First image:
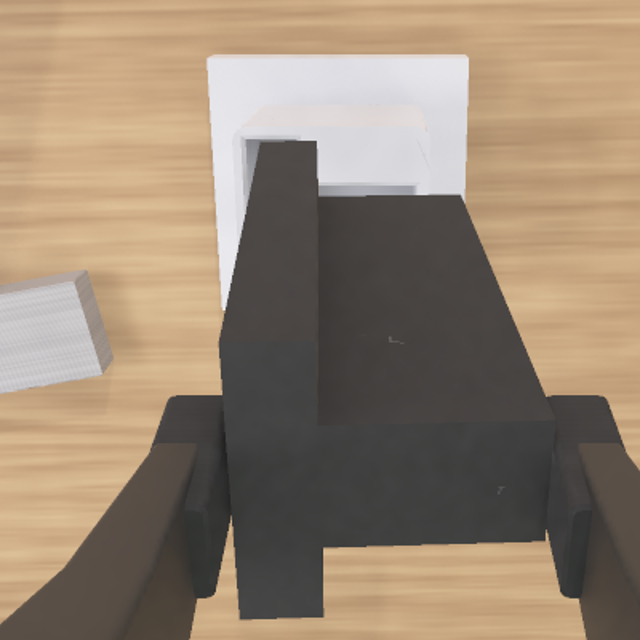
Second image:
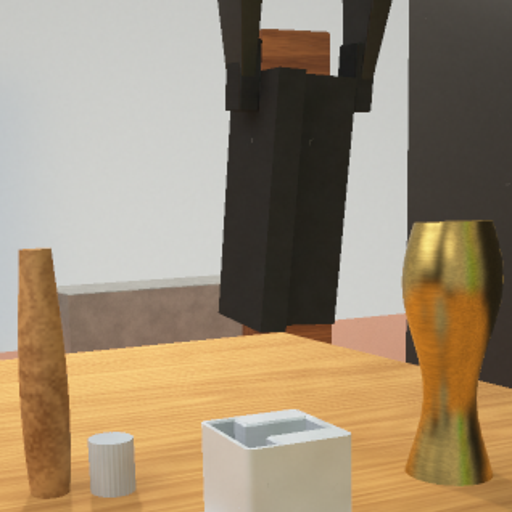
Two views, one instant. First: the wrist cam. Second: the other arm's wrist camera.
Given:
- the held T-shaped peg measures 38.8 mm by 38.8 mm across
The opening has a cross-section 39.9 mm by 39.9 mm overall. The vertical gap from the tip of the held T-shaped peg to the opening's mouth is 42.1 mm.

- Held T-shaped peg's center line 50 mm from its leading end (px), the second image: (291, 196)
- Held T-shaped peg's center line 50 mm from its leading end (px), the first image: (374, 337)
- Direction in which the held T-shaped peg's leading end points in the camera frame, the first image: [-0.05, -0.46, 0.88]
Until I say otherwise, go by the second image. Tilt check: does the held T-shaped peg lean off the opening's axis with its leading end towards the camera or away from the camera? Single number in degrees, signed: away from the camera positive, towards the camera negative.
3
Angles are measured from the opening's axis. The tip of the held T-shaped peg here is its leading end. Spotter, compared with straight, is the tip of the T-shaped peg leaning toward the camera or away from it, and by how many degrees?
Away from the camera, 3°
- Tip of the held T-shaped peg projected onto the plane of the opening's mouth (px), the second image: (283, 421)
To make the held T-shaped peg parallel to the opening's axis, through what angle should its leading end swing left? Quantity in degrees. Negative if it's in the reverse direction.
-5
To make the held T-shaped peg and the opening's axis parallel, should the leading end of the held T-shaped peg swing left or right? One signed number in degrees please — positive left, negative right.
-5
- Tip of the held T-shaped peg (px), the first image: (362, 237)
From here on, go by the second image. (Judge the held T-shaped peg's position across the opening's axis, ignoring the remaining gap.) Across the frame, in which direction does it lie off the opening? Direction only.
right
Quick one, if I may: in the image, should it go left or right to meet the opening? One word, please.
left
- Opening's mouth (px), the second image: (273, 427)
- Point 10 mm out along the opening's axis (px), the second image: (273, 403)
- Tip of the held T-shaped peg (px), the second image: (281, 321)
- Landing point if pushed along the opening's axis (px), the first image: (366, 197)
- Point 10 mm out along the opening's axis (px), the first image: (330, 234)
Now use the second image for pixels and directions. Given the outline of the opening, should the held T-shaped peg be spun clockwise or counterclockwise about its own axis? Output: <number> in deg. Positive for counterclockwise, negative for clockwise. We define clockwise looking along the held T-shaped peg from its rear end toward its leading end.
0
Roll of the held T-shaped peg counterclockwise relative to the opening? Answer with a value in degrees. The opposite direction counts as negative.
0
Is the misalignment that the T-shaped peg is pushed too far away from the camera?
Yes
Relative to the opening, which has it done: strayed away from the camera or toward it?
away
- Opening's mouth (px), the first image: (332, 225)
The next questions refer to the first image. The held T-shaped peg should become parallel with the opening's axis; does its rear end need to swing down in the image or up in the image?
Up
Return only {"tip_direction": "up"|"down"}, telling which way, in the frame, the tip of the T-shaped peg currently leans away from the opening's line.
{"tip_direction": "up"}
